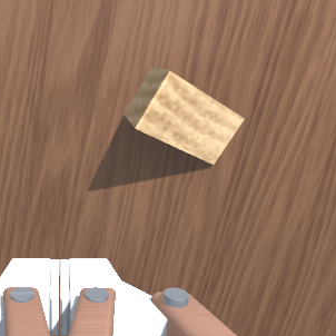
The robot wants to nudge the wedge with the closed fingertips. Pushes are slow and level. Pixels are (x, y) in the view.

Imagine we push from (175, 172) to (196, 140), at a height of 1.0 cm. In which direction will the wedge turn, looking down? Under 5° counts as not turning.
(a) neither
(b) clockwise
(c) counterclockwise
c

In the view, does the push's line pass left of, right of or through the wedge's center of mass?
Right of it

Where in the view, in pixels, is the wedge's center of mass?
(176, 112)

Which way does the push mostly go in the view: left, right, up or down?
up
